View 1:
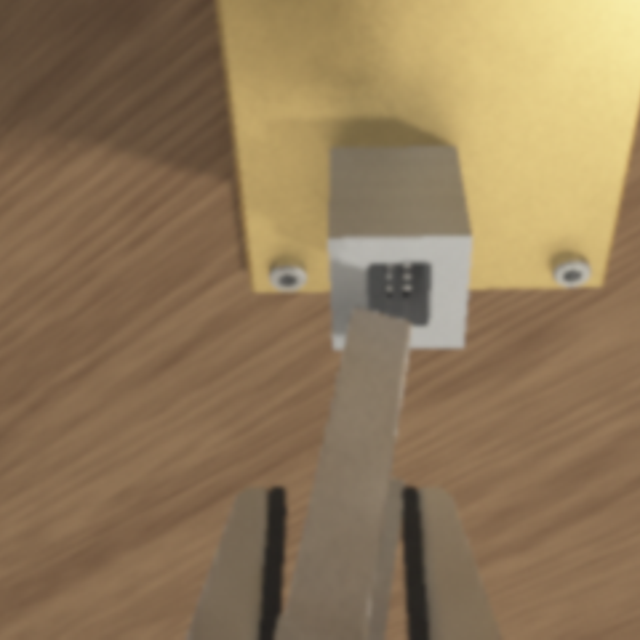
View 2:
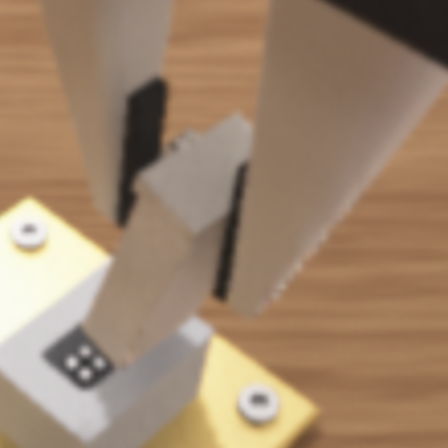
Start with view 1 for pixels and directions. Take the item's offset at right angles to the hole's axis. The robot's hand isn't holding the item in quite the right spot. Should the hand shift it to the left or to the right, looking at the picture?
It should shift it to the right.
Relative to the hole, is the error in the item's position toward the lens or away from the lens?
Away from the lens
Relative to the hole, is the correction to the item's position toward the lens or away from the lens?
Toward the lens
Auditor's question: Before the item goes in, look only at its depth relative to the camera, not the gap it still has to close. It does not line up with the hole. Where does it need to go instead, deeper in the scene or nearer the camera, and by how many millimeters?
Nearer the camera, 2.9 mm
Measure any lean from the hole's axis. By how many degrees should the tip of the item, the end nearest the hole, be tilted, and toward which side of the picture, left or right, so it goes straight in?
13° to the left
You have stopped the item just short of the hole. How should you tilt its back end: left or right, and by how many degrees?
Right, 13°
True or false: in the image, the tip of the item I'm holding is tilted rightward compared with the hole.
True
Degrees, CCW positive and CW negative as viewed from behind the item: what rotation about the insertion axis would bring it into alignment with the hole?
4°
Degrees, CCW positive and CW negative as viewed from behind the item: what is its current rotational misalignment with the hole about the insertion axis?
-4°
